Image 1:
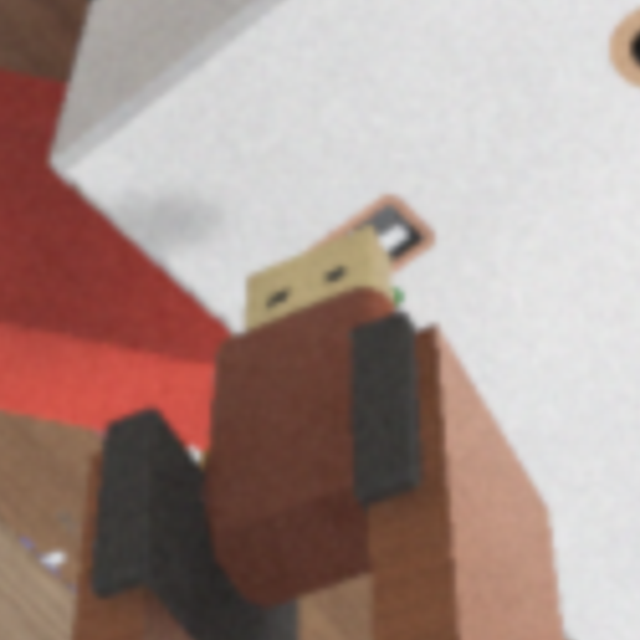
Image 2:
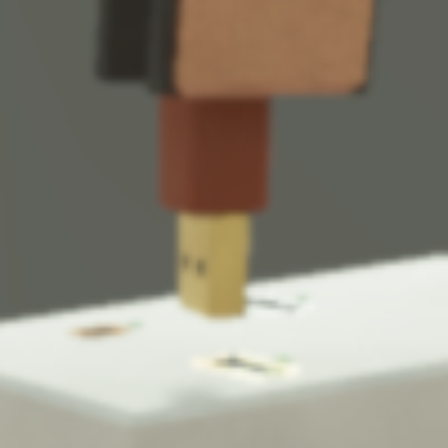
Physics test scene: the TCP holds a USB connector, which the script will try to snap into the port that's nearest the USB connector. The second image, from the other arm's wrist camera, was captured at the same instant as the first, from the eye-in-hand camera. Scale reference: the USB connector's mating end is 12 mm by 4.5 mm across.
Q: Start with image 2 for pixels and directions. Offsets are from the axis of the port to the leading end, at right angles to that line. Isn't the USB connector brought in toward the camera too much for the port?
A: Yes
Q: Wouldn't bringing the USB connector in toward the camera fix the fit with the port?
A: No
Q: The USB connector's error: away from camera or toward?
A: Toward the camera.
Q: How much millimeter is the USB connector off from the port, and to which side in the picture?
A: 3.9 mm to the left
